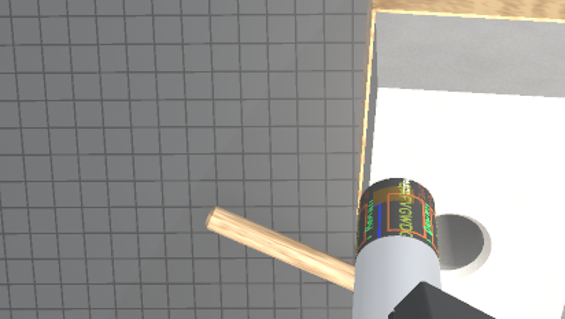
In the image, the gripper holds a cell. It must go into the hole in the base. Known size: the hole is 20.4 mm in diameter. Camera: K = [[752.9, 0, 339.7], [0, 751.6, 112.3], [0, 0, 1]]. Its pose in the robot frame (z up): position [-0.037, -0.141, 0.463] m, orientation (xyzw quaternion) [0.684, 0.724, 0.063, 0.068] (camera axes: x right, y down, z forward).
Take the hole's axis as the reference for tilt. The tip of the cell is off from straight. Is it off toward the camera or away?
toward
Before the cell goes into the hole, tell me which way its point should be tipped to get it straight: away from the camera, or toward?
Away
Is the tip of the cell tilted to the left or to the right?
The tip is tilted to the right.
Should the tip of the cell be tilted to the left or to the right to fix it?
The tip should be tilted to the left.
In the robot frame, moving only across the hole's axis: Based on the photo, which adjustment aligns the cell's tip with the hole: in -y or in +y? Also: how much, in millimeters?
+y, 17 mm
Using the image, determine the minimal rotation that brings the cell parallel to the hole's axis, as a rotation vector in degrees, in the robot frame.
[-1, -2, 0]
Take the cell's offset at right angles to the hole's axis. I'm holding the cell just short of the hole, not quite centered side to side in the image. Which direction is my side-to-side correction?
Rightward.
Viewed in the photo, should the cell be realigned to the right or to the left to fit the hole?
Right
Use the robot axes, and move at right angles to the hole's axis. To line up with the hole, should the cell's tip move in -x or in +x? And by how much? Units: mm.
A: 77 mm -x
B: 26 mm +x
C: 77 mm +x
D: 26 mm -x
B
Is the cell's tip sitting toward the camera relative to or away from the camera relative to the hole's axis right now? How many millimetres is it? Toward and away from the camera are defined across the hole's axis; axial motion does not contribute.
Toward, 30 mm
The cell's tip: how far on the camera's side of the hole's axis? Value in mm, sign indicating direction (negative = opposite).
+30
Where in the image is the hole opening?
[448, 247]
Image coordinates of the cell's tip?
[396, 207]
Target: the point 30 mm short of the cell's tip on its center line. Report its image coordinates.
[397, 300]
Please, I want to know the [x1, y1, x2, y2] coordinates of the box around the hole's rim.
[411, 218, 484, 274]
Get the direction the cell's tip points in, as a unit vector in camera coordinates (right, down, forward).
[0.06, -0.54, 0.84]
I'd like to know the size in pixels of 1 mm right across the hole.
3.6
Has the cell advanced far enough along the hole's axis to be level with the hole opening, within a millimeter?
No
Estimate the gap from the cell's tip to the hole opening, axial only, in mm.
19 mm
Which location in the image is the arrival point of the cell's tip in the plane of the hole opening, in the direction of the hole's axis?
[394, 162]
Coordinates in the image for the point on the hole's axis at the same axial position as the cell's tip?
[455, 296]
